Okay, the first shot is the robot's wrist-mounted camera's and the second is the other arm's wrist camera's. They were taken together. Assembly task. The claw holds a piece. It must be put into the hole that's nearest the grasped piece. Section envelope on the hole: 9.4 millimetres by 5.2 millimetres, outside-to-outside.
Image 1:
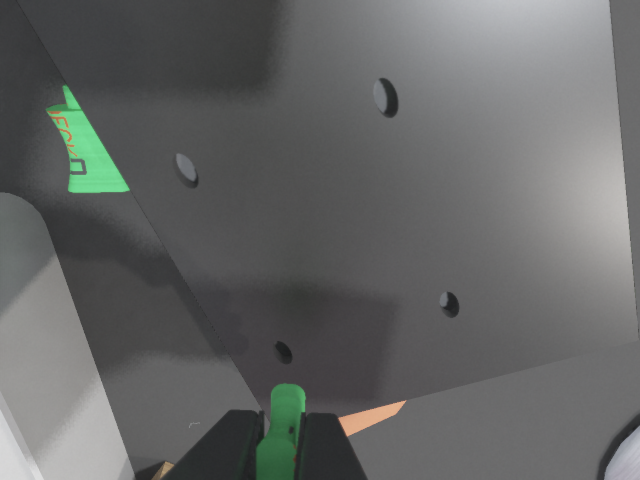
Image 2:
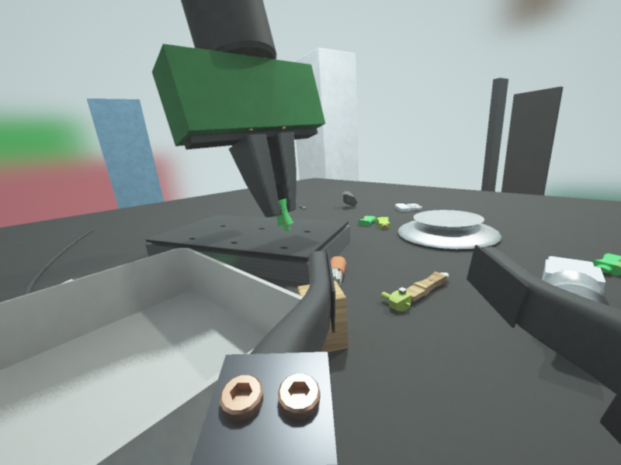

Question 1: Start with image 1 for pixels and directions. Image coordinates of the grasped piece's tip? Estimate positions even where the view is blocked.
[289, 405]
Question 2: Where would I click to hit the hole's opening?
[282, 352]
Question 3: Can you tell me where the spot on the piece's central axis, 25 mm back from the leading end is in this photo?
[278, 466]
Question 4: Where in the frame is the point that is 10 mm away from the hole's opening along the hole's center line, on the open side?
[279, 377]
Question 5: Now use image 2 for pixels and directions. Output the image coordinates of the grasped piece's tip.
[287, 230]
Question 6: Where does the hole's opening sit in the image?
[284, 247]
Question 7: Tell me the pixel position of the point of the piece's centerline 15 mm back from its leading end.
[282, 215]
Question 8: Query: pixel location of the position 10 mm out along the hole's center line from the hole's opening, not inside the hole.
[282, 237]
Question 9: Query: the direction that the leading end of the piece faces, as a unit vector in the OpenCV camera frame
[0.28, 0.95, 0.11]
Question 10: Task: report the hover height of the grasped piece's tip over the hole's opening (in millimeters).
16.8 mm
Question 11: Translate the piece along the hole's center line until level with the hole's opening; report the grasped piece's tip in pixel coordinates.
[289, 247]
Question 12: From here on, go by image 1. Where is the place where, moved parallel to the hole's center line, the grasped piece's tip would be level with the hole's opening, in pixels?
[293, 361]
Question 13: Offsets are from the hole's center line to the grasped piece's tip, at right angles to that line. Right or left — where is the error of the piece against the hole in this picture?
Right
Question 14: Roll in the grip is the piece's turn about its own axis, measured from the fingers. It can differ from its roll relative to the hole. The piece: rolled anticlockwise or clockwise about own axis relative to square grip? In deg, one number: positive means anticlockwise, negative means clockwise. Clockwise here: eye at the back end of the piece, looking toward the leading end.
0
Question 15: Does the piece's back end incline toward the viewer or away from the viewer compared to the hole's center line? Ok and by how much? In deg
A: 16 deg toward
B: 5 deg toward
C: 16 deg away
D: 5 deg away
A
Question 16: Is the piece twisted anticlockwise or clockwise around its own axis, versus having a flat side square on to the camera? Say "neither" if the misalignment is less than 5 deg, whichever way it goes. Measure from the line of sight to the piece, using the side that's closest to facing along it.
Anticlockwise
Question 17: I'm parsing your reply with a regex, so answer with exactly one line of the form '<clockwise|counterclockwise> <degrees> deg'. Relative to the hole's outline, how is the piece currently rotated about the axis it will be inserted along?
clockwise 22 deg
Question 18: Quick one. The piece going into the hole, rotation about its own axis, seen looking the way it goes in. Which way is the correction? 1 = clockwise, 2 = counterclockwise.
2
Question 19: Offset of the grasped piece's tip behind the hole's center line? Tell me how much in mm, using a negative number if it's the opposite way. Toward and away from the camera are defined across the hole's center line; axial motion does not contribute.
3.1
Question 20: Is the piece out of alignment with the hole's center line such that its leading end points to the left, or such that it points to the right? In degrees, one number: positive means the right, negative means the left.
3
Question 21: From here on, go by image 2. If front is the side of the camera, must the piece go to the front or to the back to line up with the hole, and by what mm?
To the back, 0.8 mm.
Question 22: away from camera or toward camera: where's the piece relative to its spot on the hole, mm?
toward camera, 0.8 mm
